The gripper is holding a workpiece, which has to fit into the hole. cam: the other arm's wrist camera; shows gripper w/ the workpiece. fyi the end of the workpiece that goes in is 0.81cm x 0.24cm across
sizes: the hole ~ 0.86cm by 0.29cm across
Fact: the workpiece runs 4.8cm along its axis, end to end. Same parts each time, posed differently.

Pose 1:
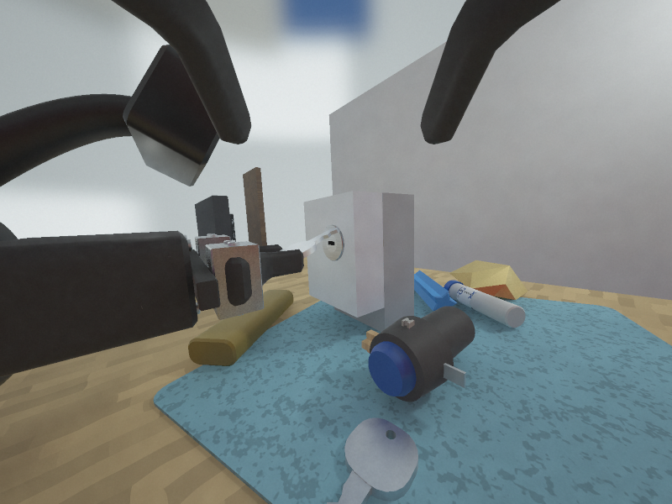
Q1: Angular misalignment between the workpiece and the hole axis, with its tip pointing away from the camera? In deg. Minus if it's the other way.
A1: 2
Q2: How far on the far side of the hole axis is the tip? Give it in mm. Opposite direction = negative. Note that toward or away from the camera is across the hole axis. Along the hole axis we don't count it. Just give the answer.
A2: -12.7
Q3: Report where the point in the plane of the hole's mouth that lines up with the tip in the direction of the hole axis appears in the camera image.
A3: (340, 229)

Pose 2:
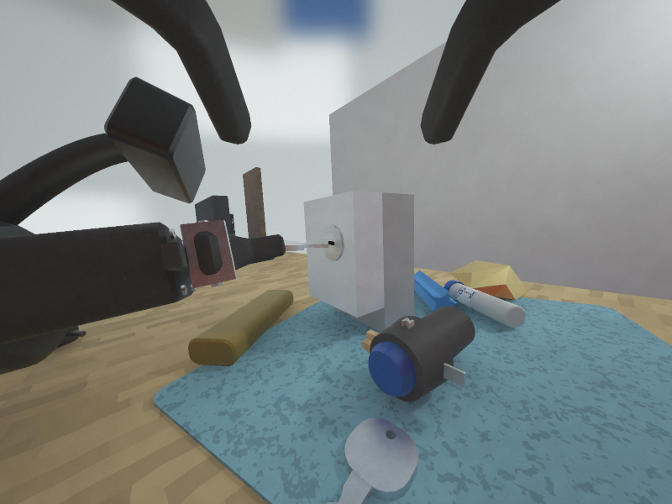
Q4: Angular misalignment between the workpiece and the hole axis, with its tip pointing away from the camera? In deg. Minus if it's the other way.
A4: 4
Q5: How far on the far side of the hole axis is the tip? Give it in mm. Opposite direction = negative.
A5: 1.0
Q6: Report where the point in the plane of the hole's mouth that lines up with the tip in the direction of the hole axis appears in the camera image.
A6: (330, 245)

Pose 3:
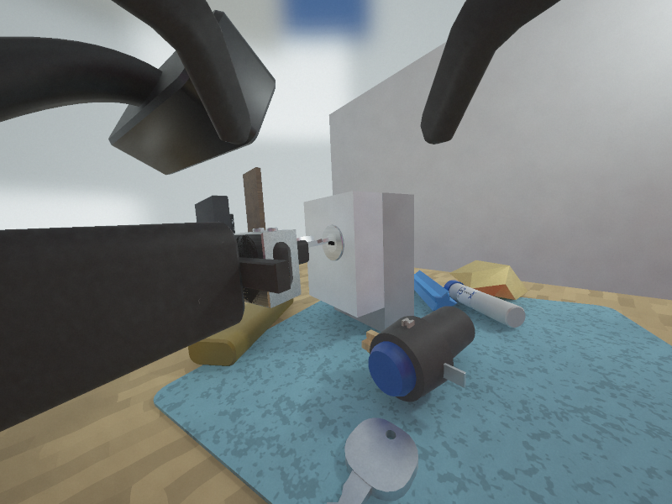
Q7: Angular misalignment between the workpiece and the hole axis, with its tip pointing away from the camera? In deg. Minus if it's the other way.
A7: 21
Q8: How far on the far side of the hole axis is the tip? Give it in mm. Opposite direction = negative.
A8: -0.9
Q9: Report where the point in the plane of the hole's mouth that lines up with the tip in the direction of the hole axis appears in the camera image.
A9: (331, 240)

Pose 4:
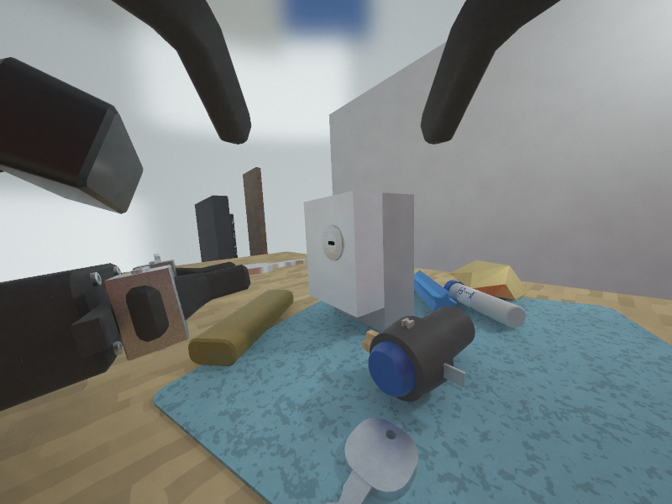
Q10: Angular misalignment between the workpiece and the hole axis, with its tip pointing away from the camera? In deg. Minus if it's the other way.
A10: 0
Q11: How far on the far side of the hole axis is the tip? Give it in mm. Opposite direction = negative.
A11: -7.1
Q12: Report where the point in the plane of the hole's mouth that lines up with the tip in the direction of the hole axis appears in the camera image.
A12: (338, 256)

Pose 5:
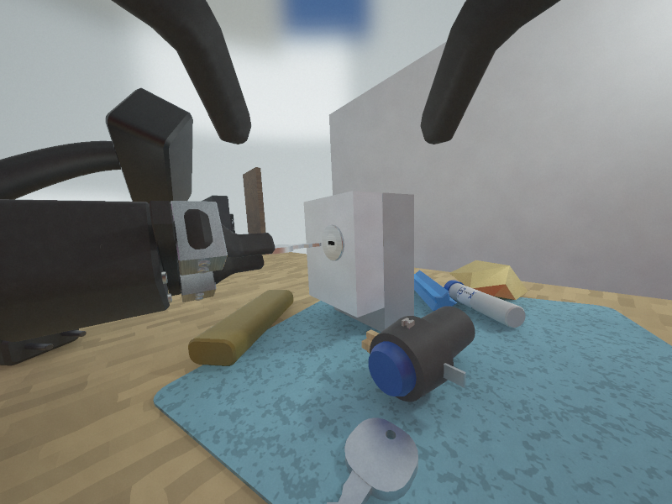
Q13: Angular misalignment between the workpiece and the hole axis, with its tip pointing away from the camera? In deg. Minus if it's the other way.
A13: 0
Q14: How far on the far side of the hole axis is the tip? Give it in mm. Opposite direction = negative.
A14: -0.1
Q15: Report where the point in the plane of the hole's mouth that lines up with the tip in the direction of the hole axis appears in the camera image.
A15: (331, 243)

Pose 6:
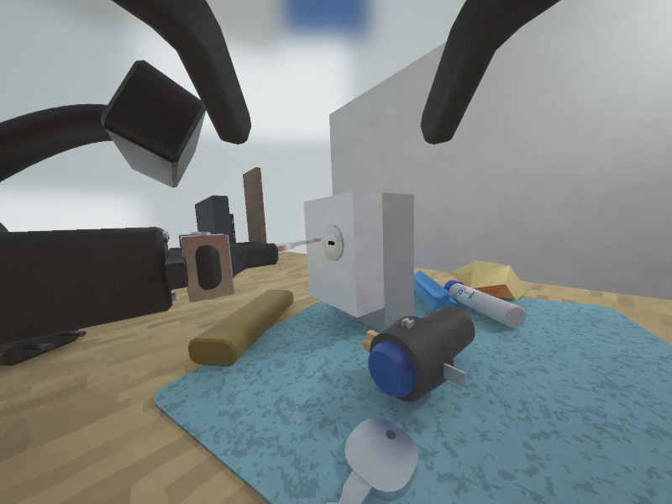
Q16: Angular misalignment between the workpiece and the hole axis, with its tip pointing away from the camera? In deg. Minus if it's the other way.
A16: -3
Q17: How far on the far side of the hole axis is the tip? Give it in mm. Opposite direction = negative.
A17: 0.7
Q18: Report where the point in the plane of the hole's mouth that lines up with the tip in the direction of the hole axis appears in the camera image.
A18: (330, 238)

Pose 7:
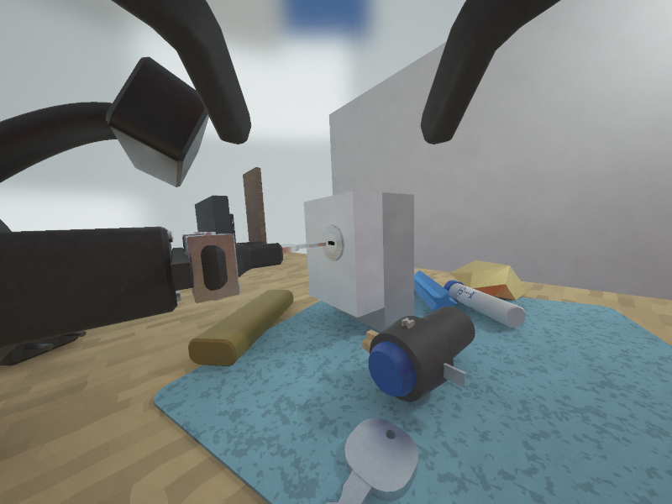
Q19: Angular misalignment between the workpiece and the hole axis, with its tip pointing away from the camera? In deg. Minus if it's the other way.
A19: 0
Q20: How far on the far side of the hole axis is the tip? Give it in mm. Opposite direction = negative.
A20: 0.0
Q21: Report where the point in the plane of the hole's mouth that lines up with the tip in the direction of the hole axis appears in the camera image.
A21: (331, 243)

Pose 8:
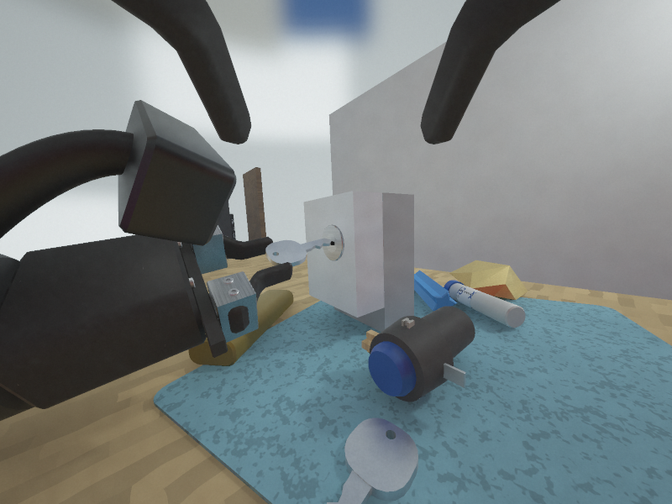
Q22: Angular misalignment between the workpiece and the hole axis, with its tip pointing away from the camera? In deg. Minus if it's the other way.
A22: -1
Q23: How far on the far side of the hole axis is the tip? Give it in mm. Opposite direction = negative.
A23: 0.0
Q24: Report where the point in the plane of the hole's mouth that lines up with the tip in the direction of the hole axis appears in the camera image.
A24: (331, 241)
